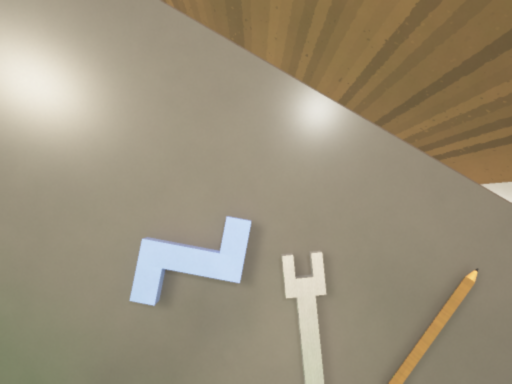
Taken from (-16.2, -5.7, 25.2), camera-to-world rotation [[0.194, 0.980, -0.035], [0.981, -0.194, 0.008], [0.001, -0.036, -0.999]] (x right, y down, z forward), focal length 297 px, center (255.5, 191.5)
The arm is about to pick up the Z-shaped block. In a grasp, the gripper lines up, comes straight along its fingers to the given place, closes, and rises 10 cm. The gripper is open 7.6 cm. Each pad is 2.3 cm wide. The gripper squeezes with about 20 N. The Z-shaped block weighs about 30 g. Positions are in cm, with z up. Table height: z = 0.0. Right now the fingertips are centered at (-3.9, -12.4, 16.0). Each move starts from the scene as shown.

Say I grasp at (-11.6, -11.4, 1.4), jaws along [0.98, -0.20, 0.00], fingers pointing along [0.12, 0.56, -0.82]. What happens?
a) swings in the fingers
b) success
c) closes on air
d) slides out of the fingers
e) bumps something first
b

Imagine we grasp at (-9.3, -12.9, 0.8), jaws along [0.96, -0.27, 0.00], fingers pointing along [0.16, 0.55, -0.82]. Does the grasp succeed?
No.

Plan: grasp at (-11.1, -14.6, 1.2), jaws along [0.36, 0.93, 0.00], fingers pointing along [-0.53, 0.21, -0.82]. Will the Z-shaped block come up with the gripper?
Yes

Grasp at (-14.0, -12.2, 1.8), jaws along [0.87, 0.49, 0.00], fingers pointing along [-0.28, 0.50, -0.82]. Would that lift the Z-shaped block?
No

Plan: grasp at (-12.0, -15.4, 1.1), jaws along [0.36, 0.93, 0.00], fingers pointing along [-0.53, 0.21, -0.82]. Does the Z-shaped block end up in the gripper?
Yes
